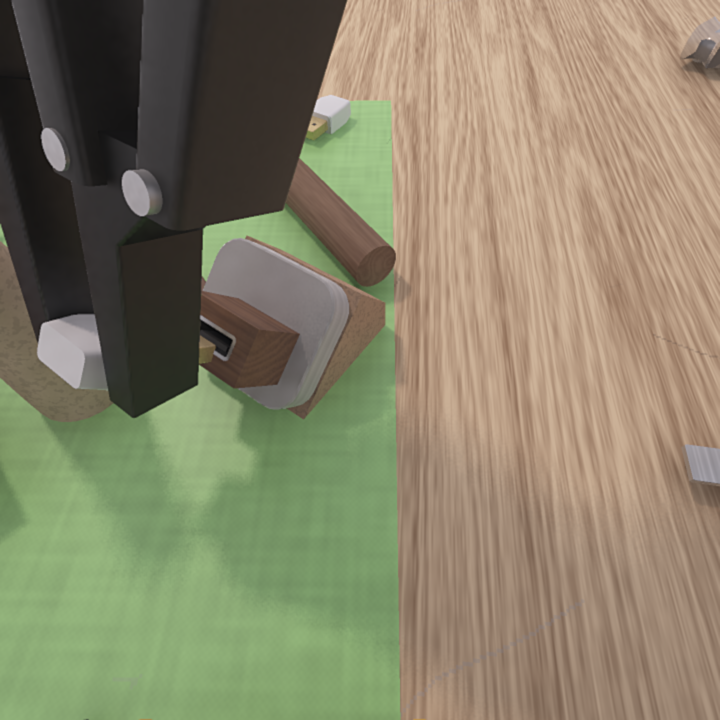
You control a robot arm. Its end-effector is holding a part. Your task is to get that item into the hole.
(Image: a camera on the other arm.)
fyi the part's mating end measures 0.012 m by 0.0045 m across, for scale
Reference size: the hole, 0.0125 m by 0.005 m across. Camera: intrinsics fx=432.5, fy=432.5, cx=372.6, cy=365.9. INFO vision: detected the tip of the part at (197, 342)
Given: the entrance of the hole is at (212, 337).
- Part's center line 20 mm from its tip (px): (118, 349)
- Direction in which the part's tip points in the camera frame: [0.43, -0.12, 0.90]
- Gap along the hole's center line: 3.3 mm
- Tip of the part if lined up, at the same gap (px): (202, 336)
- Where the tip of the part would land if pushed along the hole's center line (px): (206, 343)
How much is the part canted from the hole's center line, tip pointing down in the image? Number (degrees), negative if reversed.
-7
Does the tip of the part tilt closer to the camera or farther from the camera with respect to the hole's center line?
Closer
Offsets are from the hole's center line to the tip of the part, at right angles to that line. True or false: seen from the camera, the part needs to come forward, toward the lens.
True
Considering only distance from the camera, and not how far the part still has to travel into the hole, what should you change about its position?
Move it closer to the camera
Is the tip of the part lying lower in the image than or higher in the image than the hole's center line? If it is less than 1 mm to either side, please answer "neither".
Lower
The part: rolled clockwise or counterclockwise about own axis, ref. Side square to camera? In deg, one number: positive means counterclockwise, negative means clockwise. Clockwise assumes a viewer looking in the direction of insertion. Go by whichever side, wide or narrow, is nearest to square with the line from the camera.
-31
